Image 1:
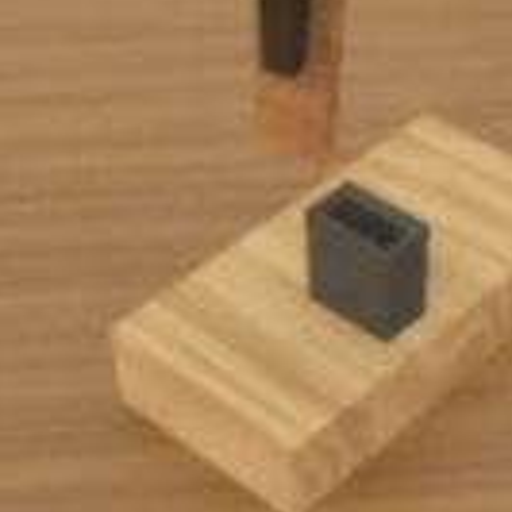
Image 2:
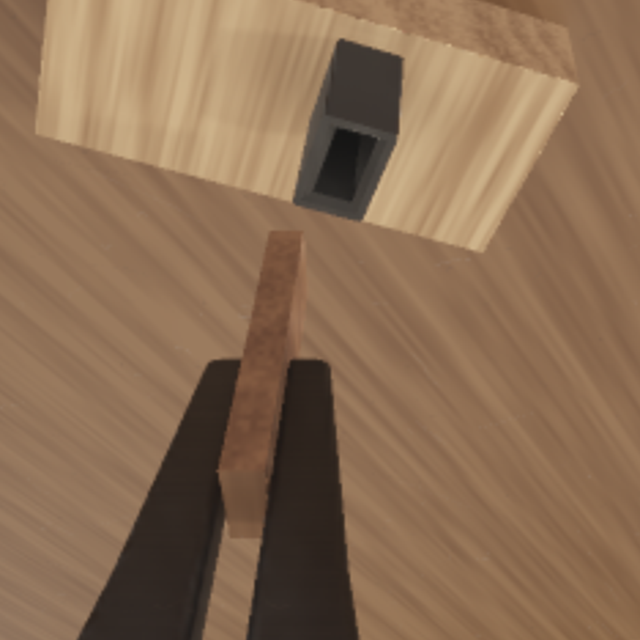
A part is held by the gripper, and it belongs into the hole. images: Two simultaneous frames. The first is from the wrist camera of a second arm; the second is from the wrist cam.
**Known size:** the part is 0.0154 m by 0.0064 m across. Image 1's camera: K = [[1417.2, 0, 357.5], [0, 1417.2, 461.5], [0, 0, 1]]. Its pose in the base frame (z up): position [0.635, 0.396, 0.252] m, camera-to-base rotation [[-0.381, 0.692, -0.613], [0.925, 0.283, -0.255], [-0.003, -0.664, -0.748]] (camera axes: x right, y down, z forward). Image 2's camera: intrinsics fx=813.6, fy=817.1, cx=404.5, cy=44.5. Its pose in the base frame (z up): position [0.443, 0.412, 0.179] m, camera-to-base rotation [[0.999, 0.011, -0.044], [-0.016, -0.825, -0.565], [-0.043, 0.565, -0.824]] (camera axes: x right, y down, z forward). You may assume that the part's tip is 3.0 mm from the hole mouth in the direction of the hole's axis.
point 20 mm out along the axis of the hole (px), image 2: (330, 258)

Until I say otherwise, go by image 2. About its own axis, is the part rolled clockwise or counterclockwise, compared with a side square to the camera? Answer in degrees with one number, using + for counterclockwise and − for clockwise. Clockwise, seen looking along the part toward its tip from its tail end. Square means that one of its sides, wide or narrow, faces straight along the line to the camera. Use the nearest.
11
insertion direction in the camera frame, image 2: [0.04, -0.56, 0.82]
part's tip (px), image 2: (289, 262)

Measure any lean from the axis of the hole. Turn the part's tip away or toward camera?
toward

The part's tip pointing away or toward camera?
away
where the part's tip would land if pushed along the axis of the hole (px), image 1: (294, 162)

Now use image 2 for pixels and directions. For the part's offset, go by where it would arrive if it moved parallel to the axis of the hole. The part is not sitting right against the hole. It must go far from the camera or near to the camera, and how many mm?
Near to the camera, by 22.8 mm.

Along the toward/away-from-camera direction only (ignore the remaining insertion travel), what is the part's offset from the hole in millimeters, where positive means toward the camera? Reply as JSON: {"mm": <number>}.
{"mm": -22.8}
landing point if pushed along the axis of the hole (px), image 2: (291, 250)

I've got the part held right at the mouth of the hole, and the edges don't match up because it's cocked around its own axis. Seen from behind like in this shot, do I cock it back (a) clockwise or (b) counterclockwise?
a

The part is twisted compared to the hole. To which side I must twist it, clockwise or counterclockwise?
Clockwise
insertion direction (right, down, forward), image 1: [0.00, 0.66, 0.75]
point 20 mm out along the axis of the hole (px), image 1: (367, 134)
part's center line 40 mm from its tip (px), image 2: (255, 455)
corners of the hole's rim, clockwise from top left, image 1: (323, 209), (348, 191), (411, 226), (386, 244)
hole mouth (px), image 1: (367, 217)
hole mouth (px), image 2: (343, 171)
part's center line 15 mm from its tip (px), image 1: (297, 92)
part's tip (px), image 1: (294, 150)
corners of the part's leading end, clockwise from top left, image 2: (269, 230), (303, 230), (308, 291), (275, 291)

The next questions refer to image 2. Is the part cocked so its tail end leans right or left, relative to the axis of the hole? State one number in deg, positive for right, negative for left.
1

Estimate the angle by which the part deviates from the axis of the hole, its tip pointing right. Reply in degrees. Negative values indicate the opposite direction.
-1
